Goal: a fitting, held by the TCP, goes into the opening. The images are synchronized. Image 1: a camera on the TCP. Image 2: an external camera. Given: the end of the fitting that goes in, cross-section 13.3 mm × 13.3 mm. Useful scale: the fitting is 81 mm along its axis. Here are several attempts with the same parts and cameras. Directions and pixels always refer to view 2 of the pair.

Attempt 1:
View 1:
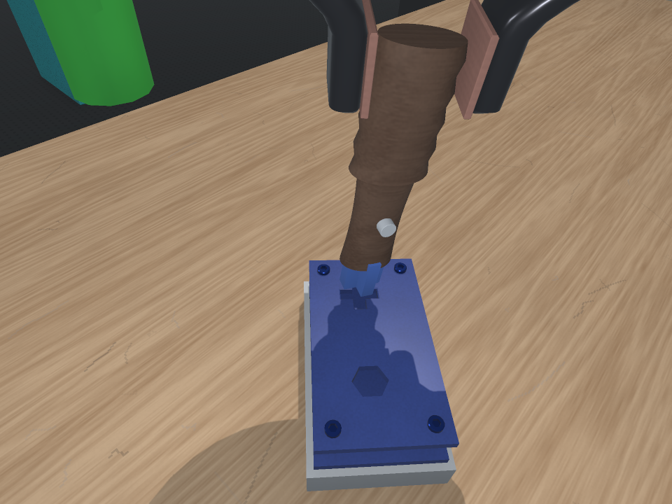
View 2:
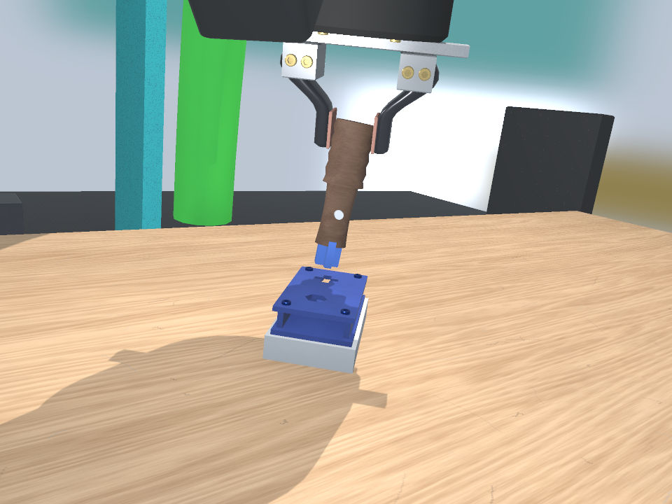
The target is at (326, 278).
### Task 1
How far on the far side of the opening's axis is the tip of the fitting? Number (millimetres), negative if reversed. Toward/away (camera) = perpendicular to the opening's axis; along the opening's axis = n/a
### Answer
-1.9

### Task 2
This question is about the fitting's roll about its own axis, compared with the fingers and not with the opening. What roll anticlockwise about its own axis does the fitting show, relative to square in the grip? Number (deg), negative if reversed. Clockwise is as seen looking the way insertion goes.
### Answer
16

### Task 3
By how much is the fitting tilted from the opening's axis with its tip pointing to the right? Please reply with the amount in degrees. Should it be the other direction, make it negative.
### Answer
-5

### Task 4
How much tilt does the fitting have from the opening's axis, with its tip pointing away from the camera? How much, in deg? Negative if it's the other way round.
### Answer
1

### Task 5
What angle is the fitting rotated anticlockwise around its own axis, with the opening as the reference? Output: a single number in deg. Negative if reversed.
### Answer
16
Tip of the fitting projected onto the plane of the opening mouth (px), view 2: (324, 279)
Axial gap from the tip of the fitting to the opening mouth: 8.9 mm

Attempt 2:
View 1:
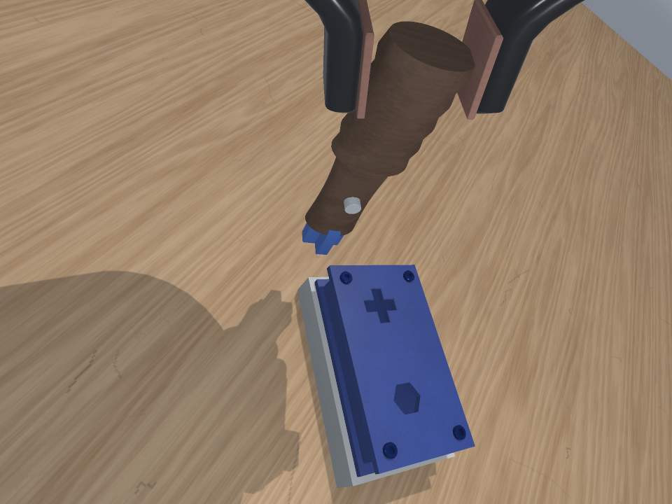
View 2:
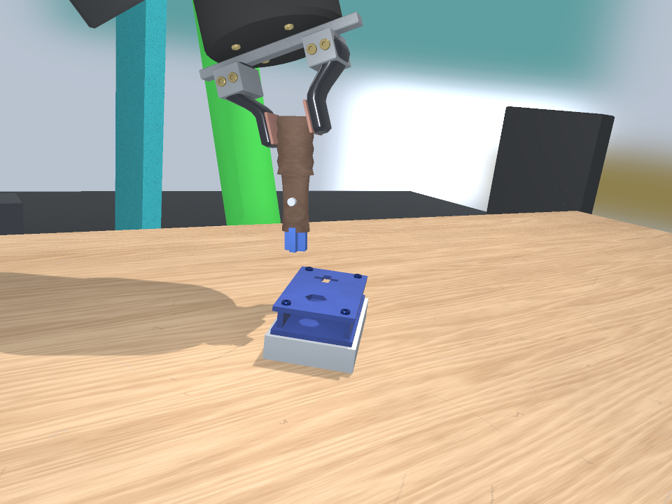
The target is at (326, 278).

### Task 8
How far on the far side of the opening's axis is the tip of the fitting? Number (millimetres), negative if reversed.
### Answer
27.4

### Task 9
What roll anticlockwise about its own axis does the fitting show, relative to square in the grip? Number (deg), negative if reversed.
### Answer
3

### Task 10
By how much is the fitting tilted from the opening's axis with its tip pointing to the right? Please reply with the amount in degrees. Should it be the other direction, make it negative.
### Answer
6

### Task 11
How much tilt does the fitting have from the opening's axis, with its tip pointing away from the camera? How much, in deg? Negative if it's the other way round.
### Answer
-1

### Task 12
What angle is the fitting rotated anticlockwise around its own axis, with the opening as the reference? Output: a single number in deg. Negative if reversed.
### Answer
-8
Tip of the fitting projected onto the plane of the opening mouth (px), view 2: (294, 261)
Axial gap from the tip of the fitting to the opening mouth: 7.6 mm

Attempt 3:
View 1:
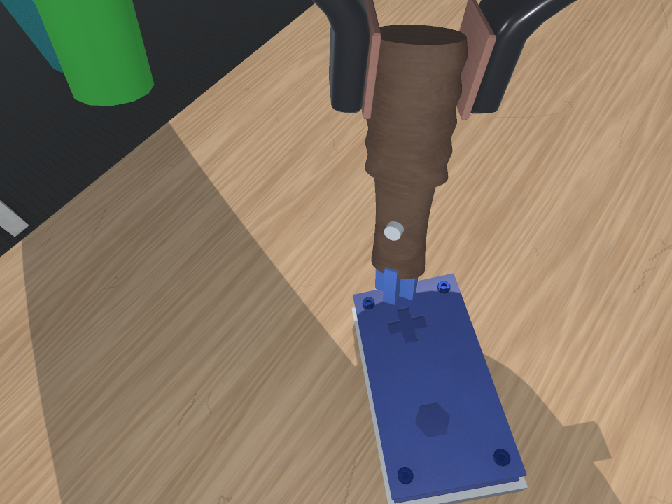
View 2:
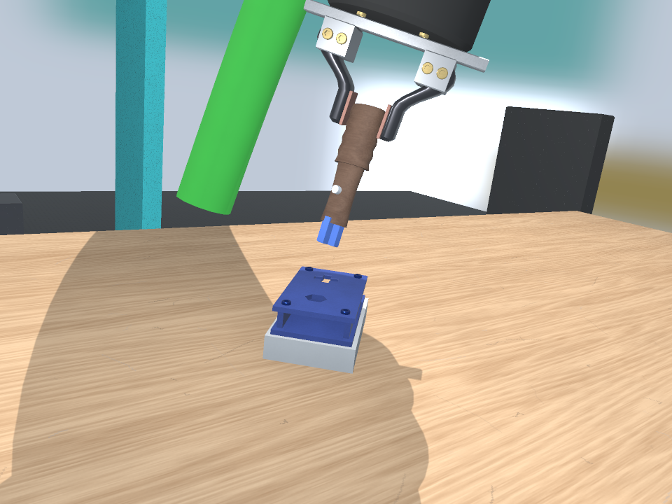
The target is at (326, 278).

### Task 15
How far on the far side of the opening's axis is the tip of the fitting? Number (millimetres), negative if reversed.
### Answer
4.5

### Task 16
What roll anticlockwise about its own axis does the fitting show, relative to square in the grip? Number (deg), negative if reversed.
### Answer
-29

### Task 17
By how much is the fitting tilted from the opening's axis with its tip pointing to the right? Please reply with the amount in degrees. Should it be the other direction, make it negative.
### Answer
-11

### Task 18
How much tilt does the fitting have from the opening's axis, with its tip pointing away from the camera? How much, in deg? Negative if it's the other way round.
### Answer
-11

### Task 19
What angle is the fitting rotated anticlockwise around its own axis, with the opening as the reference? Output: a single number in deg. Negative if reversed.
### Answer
-33
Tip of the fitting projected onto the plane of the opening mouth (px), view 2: (323, 275)
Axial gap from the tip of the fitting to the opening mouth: 19.3 mm

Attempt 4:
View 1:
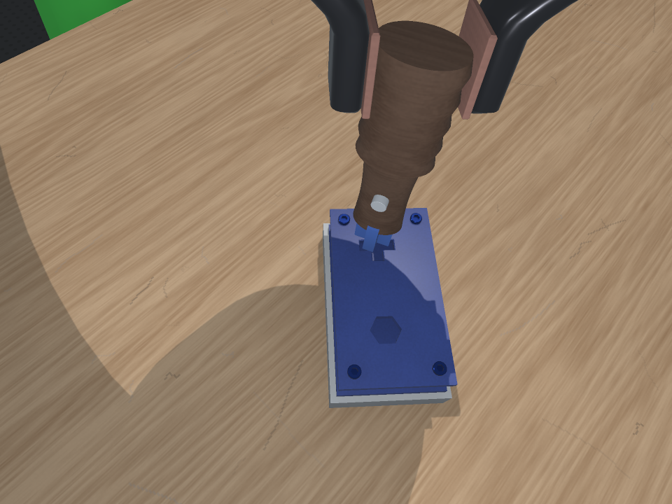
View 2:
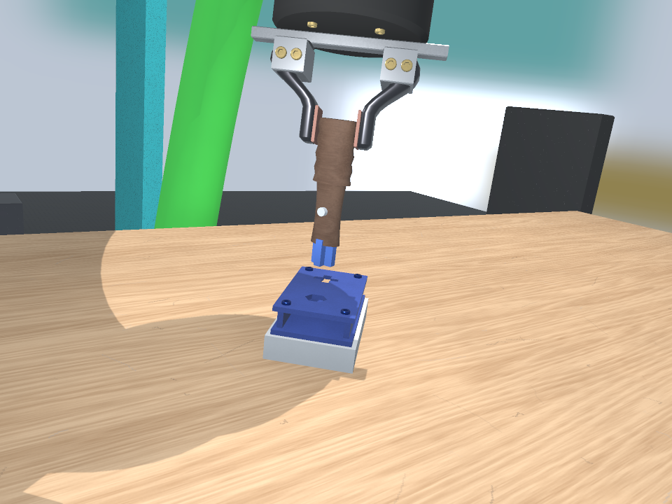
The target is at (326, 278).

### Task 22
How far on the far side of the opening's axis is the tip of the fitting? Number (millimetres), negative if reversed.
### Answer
-0.7

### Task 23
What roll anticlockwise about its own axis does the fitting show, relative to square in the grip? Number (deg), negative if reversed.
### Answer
-23

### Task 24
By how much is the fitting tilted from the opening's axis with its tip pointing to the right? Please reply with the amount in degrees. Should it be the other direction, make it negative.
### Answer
0

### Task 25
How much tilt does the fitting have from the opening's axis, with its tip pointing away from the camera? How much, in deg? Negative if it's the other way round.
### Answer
0

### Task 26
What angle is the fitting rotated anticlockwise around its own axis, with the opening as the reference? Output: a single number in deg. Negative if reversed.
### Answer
-23
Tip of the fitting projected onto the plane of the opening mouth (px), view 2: (321, 278)
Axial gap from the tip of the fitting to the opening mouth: 8.8 mm
